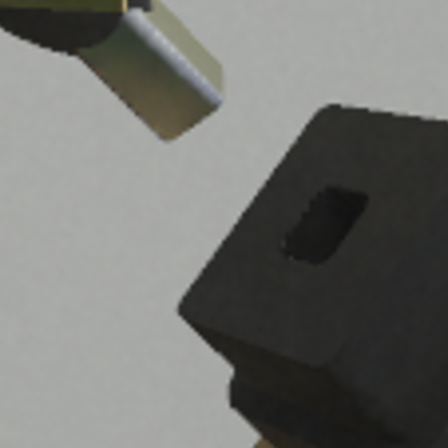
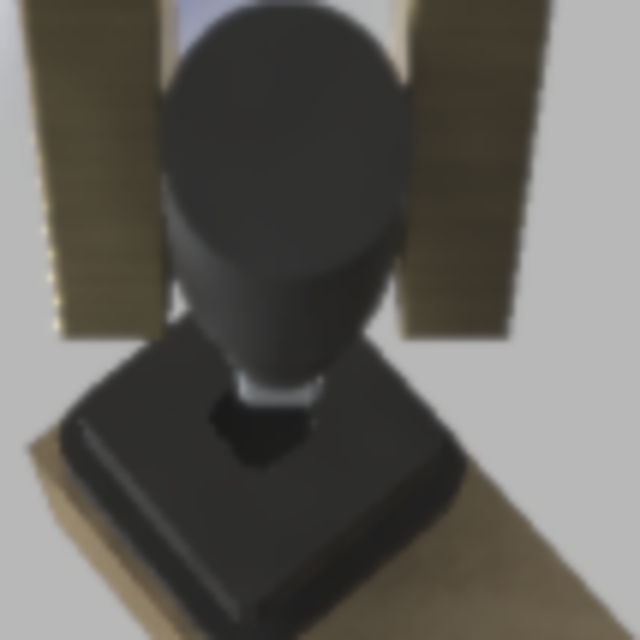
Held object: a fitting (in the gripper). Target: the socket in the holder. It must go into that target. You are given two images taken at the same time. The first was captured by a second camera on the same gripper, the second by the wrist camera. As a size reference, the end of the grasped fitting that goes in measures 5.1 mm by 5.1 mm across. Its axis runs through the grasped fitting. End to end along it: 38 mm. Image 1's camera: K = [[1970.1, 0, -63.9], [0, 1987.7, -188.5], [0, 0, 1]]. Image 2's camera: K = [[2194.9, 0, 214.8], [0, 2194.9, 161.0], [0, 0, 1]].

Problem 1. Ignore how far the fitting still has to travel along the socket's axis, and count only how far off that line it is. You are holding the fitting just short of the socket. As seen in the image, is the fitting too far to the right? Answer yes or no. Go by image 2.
Yes
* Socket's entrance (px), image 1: [323, 224]
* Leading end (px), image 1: [193, 104]
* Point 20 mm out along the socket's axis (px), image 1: [120, 21]
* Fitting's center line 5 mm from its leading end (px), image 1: [141, 51]
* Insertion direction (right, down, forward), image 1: [0.69, 0.68, 0.25]
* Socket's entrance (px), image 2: [261, 419]
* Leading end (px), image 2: [279, 364]
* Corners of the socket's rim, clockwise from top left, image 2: [201, 414], [266, 362], [321, 424], [256, 478]
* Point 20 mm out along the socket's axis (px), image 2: [261, 331]
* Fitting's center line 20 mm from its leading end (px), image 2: [282, 258]
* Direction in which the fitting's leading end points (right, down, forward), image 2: [0.02, 0.37, 0.93]
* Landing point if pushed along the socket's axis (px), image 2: [278, 419]
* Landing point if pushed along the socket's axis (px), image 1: [324, 235]
